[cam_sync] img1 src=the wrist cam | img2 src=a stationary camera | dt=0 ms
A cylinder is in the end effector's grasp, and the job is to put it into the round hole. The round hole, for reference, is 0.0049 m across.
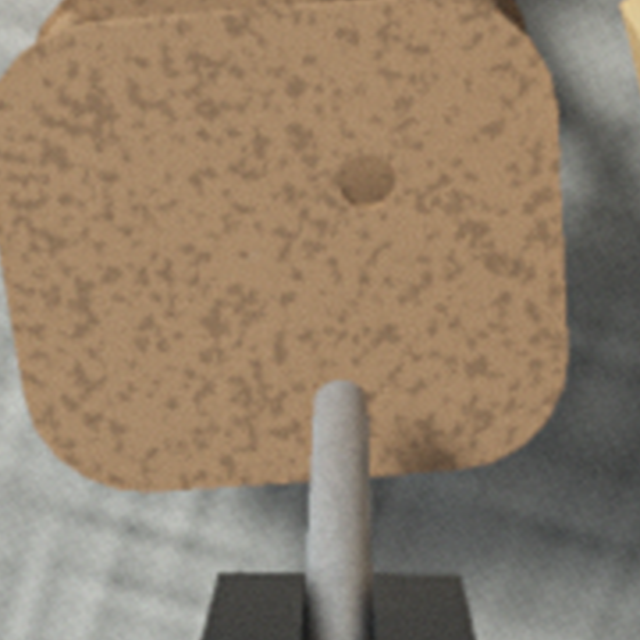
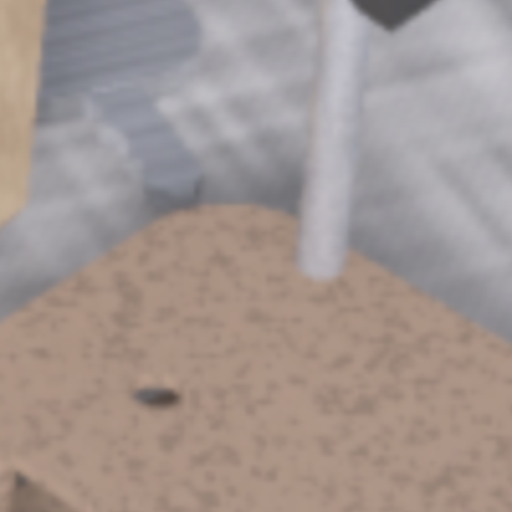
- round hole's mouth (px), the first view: (368, 182)
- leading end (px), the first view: (341, 404)
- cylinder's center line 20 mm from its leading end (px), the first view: (340, 519)
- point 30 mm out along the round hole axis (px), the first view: (373, 315)
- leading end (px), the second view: (320, 262)
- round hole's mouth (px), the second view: (157, 390)
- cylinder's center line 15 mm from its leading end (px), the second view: (334, 130)
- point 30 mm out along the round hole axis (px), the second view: (178, 122)
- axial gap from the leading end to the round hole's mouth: 7.1 mm
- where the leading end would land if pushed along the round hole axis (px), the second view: (313, 323)
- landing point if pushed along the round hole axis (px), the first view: (341, 370)
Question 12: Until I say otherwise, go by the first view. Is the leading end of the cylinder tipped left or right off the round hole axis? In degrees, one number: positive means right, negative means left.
0
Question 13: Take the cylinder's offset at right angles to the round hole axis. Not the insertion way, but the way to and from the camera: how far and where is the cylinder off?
17.3 mm too far from the camera
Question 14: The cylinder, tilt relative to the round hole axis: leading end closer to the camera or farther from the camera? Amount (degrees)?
0°
